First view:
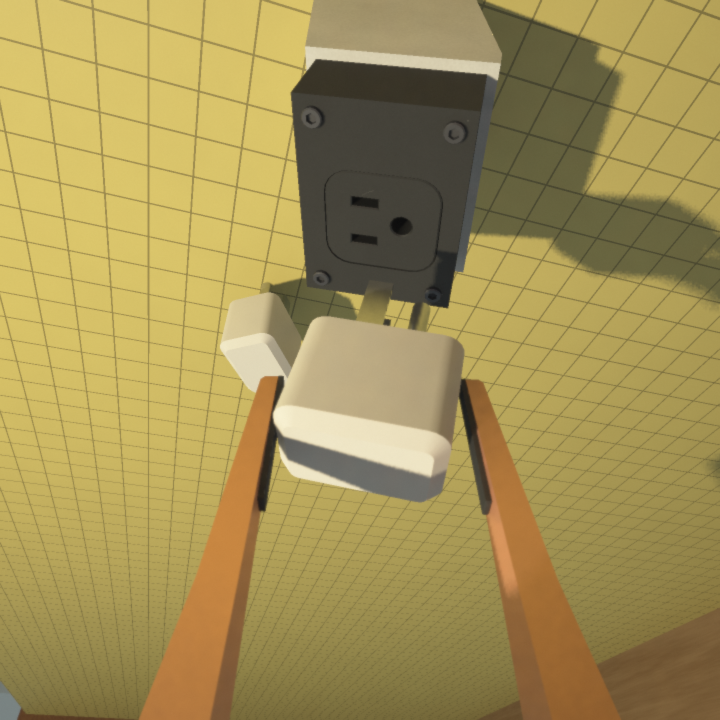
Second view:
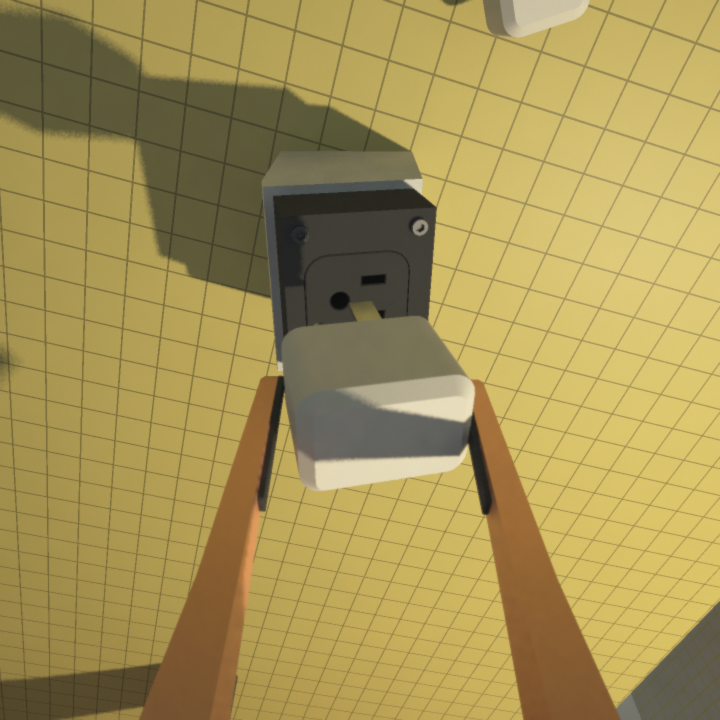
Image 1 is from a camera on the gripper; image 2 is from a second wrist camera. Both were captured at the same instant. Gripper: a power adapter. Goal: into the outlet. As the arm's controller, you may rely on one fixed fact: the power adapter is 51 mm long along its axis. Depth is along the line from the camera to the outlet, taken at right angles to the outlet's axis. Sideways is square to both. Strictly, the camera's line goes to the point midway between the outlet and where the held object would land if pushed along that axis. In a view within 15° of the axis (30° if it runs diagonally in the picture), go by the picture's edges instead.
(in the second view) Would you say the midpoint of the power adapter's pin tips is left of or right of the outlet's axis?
left
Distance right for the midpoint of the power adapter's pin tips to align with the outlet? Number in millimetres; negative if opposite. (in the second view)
+7.8
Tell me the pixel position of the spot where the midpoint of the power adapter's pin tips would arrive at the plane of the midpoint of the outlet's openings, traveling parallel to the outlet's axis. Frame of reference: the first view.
[415, 244]
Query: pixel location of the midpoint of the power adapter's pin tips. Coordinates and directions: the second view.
[341, 326]
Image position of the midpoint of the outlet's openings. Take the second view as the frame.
[357, 299]
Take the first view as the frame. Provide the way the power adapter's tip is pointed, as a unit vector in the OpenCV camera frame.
[0.22, -0.72, 0.66]
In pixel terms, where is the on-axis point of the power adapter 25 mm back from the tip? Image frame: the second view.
[361, 375]
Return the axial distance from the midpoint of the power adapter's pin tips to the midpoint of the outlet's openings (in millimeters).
27.3
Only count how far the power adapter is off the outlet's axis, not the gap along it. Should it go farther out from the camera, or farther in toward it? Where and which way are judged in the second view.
Farther out from the camera, 9.0 mm.
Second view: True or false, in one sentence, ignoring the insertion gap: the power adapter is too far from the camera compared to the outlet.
False, it is not too far from the camera.
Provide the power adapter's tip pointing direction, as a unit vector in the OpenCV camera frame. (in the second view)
[-0.22, -0.50, 0.84]
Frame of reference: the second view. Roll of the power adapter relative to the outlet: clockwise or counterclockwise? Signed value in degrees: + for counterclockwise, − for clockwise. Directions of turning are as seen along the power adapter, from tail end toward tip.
0
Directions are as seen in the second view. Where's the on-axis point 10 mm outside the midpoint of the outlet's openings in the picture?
[364, 313]
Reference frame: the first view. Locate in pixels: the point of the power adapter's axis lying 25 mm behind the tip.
[381, 373]
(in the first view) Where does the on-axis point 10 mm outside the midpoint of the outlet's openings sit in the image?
[374, 244]
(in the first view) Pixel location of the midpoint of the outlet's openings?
[381, 224]
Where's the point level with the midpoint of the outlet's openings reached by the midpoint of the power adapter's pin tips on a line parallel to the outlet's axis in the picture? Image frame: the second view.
[324, 287]
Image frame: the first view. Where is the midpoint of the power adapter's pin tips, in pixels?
[399, 304]
